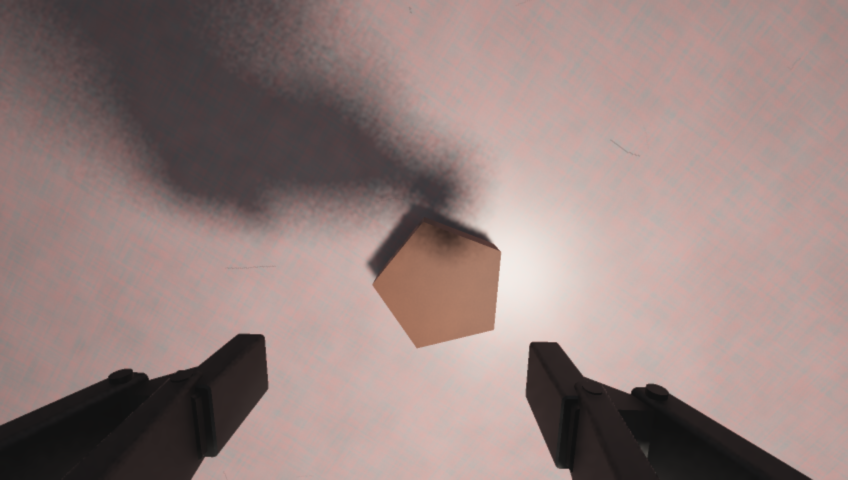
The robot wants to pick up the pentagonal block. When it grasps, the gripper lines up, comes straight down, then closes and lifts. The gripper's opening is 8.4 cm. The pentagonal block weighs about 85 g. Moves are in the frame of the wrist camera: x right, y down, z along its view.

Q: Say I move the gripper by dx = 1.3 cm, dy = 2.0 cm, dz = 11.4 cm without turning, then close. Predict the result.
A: A finger catches its edge, and pushes it aside.

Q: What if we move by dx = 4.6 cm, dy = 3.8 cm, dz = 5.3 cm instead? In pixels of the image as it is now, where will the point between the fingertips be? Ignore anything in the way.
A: (502, 403)

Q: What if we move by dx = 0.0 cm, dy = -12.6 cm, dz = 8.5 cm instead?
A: (408, 92)

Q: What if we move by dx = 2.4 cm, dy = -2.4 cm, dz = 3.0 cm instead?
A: (461, 279)

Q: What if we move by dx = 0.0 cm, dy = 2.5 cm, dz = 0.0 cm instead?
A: (396, 443)

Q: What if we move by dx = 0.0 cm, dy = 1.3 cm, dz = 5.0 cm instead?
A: (405, 354)

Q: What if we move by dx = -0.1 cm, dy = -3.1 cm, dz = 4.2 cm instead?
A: (401, 262)

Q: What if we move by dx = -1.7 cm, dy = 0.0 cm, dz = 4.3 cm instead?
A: (365, 330)

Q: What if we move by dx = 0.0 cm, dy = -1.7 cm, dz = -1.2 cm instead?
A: (393, 323)
